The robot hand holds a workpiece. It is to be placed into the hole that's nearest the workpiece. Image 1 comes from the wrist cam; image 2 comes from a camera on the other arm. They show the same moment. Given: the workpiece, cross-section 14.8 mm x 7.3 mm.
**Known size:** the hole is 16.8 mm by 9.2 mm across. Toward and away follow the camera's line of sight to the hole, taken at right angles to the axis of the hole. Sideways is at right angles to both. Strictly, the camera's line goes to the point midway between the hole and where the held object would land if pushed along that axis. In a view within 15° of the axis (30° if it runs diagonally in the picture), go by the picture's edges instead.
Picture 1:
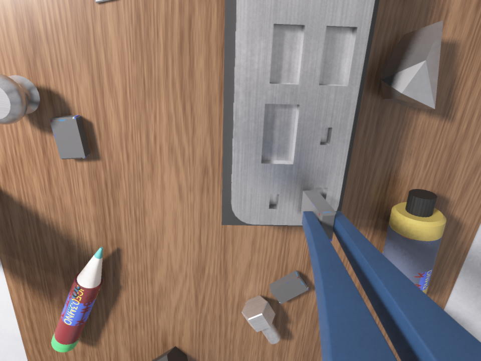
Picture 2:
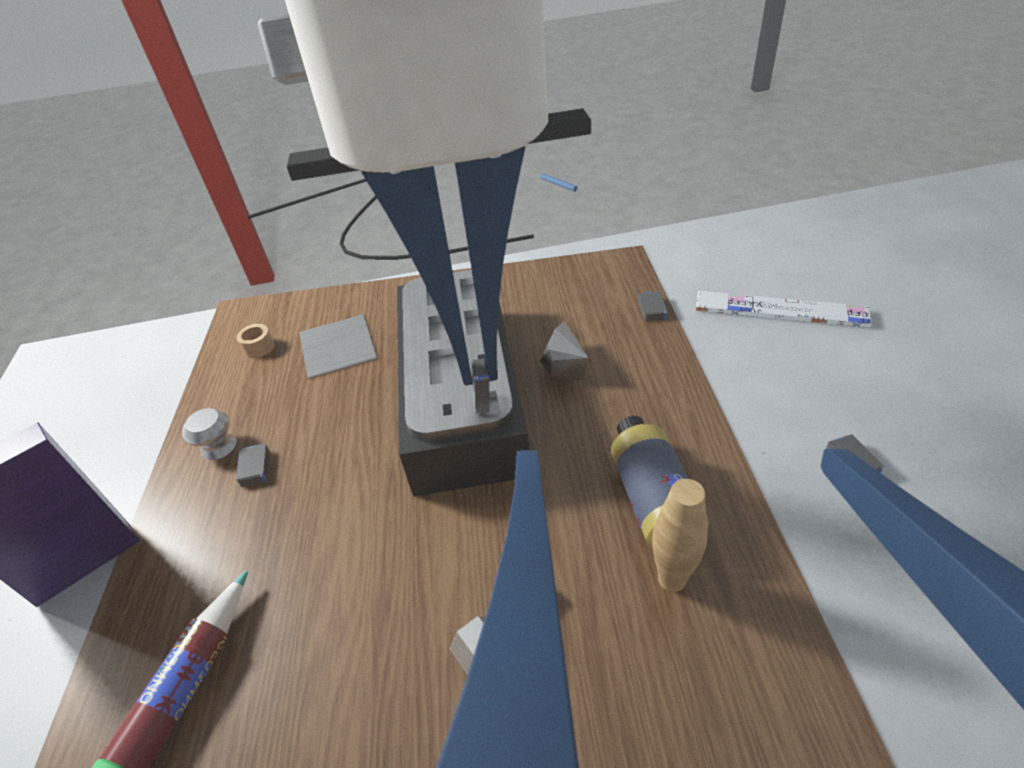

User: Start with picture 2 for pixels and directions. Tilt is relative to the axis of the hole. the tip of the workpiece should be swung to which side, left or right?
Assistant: right
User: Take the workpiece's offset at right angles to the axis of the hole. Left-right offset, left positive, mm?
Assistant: 4.4 mm
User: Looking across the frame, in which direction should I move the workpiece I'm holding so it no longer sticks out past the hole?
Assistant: To the right.
